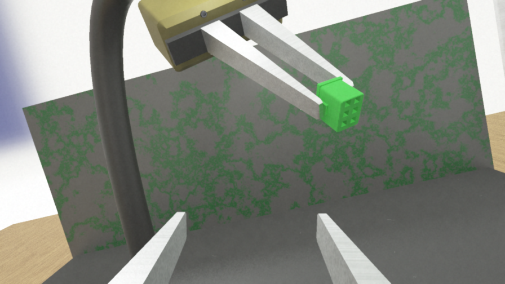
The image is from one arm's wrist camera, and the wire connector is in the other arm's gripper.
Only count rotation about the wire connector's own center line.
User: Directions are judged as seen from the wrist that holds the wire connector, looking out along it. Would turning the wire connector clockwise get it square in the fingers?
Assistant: yes
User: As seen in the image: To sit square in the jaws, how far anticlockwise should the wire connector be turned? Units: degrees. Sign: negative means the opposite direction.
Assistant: 10
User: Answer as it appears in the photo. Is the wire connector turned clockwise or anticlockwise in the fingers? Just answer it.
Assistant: clockwise
